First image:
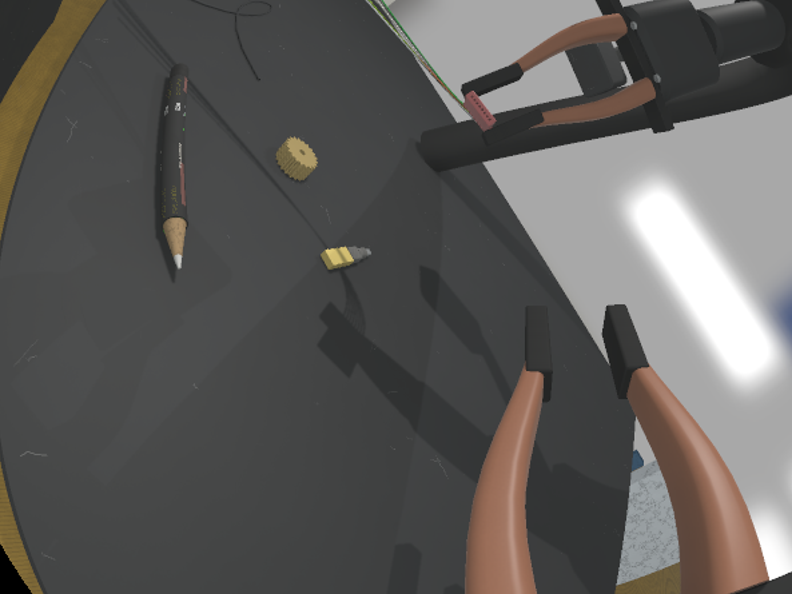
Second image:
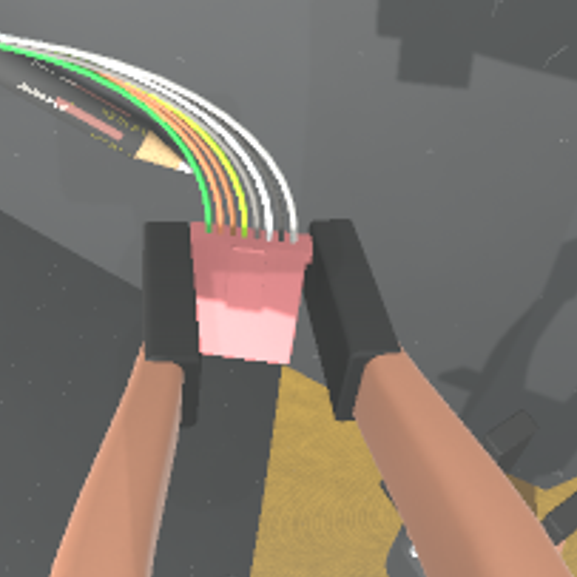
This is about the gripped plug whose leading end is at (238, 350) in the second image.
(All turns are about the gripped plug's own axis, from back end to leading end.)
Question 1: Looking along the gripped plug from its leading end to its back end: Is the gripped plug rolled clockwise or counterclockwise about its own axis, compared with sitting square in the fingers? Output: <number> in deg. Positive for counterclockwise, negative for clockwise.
12.7
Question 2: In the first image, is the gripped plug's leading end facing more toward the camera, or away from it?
Toward
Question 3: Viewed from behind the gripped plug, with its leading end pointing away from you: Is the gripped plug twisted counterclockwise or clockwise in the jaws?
Clockwise
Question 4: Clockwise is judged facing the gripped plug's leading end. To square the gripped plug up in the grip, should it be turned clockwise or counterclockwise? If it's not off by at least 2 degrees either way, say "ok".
Clockwise
